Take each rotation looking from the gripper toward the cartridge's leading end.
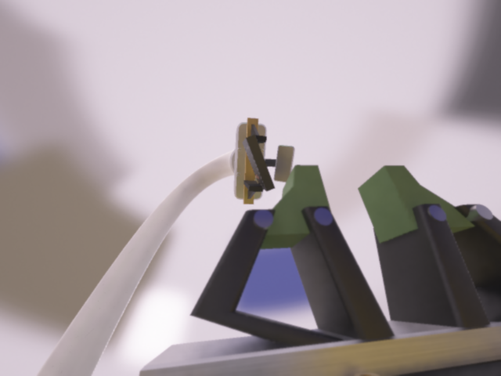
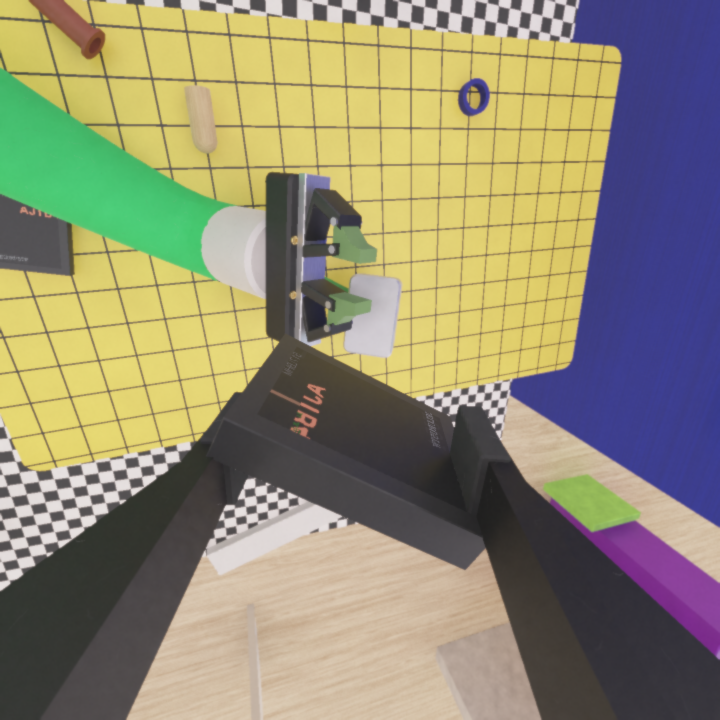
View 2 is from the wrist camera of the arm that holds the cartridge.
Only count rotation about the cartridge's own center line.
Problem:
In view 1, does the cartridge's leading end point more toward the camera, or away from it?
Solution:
toward

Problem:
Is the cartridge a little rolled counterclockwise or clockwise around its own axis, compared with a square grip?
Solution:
clockwise
